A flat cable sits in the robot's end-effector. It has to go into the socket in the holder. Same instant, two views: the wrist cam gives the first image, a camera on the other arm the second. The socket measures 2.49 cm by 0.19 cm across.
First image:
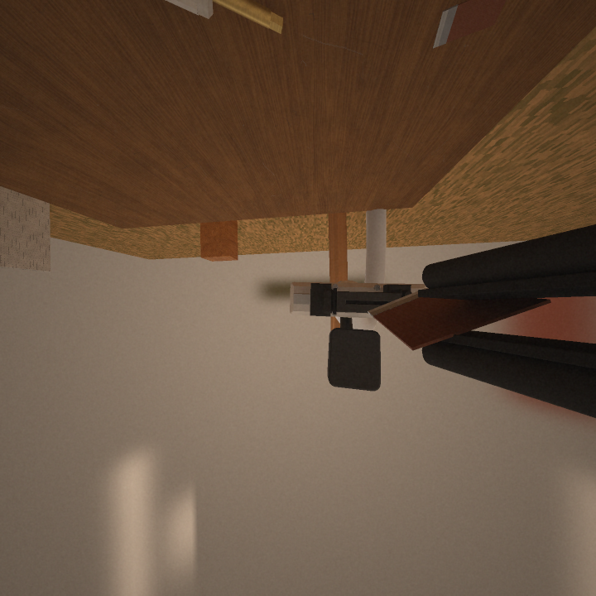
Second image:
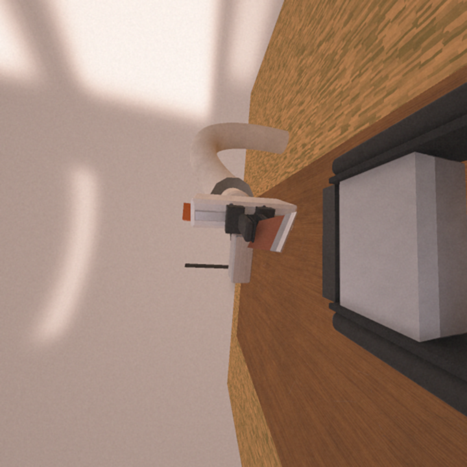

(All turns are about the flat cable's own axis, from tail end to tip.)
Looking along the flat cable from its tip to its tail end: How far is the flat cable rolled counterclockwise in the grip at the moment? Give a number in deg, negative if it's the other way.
-25
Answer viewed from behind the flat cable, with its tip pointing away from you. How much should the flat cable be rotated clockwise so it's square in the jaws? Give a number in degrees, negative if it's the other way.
25
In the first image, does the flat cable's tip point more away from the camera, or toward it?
Away
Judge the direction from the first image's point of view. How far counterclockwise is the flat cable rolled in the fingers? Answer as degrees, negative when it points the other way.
25
